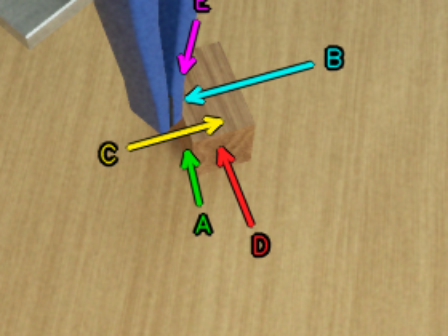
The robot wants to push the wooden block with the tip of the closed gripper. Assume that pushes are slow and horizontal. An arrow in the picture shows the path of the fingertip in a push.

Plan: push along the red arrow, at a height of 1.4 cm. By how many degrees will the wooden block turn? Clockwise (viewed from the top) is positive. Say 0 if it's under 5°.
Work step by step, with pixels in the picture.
The push goes from (251, 224) to (221, 149).
In the picture, it goes mostly up.
The center of mass is at (206, 109). Projected to the push's height, it's at (205, 113).
The push's line passes through the center of mass.
Pushing up, through the center of mass, slides it with almost no turn.
Answer: 0
